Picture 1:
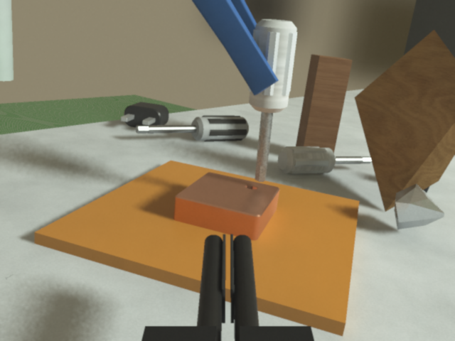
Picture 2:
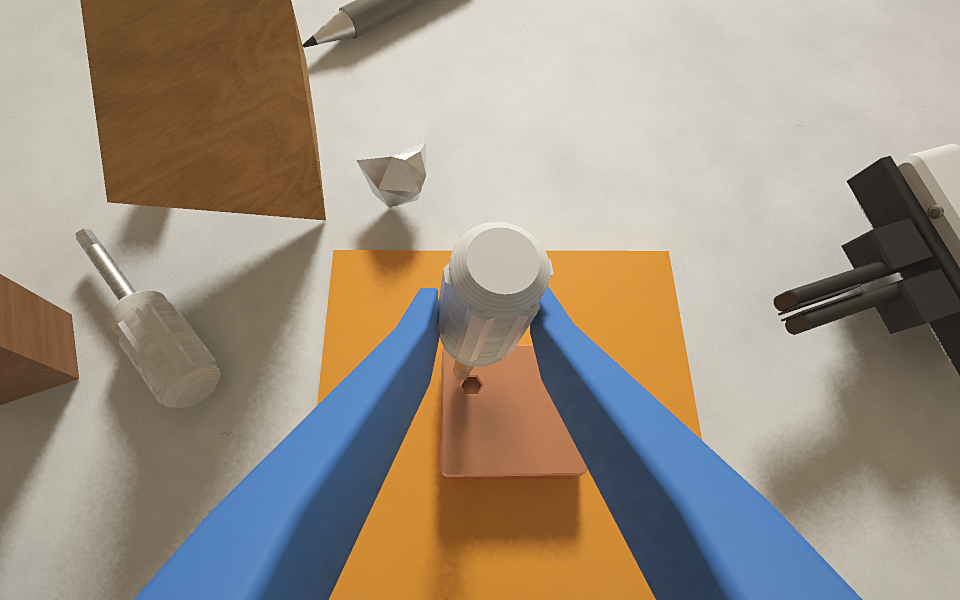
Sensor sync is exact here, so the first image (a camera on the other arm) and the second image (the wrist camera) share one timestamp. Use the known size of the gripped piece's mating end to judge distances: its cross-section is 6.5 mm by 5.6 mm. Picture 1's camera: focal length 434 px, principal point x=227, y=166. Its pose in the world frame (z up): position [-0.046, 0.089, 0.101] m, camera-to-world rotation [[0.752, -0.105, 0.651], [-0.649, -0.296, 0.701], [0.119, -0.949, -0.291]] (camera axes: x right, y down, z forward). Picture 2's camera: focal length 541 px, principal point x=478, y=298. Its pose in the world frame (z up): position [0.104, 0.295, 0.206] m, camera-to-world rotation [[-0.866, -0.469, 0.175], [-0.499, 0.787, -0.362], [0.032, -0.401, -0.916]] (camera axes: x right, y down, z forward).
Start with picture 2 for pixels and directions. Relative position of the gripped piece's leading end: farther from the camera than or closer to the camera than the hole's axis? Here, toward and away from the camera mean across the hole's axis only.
Farther
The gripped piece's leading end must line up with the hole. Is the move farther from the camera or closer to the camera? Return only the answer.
Closer
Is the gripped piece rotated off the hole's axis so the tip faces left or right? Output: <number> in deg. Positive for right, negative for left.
-5
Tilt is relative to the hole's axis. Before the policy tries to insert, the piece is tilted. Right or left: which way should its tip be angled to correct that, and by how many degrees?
Right, 5 degrees
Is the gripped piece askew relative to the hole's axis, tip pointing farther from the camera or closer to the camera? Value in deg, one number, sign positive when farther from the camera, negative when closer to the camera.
1
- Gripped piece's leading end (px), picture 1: x=260, y=180
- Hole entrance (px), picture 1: x=251, y=186
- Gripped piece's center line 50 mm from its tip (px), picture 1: x=269, y=94
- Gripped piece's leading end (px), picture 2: x=461, y=371
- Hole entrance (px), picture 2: x=471, y=385
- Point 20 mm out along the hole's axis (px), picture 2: x=472, y=369
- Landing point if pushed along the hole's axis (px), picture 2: x=461, y=374
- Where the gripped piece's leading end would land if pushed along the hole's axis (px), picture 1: x=259, y=186
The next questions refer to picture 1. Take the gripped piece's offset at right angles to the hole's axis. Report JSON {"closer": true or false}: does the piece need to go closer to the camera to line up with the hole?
{"closer": true}
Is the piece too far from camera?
Yes
